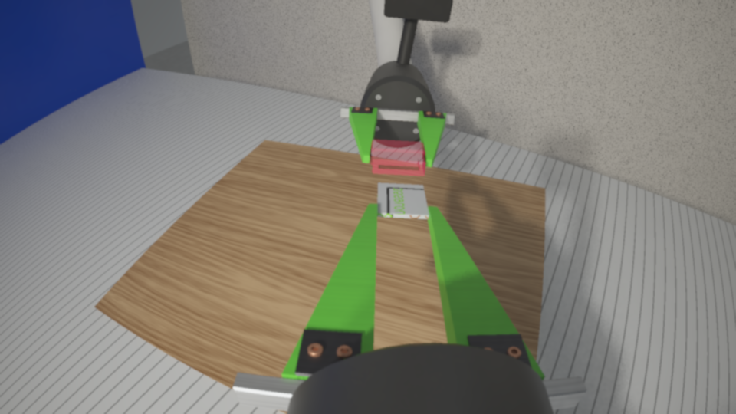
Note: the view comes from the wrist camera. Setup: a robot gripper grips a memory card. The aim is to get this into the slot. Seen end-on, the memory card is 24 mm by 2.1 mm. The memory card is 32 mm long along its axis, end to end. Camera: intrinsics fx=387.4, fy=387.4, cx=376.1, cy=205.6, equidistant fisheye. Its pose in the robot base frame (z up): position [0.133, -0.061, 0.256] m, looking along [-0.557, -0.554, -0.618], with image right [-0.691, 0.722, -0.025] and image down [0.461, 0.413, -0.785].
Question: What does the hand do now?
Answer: It's lined up and straight, so guide it straight in.
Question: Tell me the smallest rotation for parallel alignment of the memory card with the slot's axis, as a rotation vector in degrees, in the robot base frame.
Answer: [0, 0, 0]
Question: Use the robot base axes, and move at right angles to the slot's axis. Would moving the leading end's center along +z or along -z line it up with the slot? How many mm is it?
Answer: 0.0 mm
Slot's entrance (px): (398, 167)
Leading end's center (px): (400, 185)
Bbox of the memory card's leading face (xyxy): [377, 182, 423, 188]
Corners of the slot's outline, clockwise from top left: (378, 164), (419, 166), (419, 170), (378, 168)
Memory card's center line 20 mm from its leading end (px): (402, 203)
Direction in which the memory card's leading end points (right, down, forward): [0.02, -0.49, 0.87]
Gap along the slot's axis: 23.9 mm
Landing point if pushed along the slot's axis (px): (398, 167)
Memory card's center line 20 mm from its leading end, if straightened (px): (402, 203)
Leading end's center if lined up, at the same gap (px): (400, 185)
